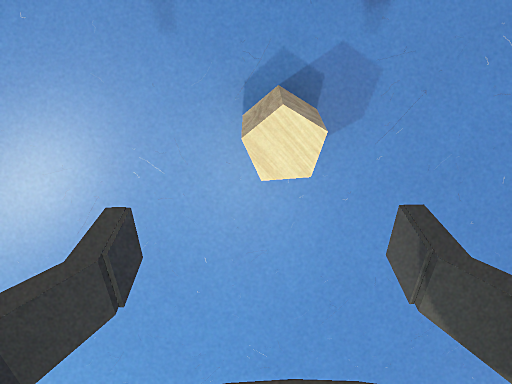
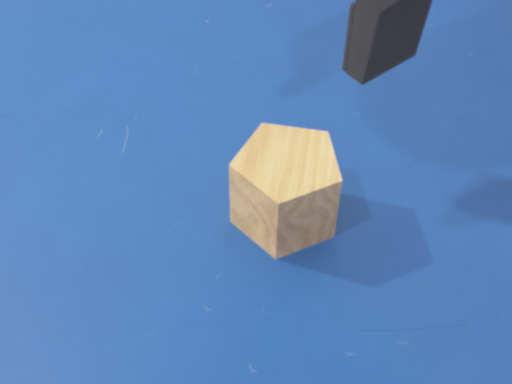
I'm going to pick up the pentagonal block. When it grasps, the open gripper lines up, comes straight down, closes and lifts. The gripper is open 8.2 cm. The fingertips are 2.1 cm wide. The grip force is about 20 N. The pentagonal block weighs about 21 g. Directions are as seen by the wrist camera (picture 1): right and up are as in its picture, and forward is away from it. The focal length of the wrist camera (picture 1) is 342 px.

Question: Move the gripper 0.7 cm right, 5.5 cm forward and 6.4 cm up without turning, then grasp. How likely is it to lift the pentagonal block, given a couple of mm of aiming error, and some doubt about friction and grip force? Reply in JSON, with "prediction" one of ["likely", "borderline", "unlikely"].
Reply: {"prediction": "unlikely"}
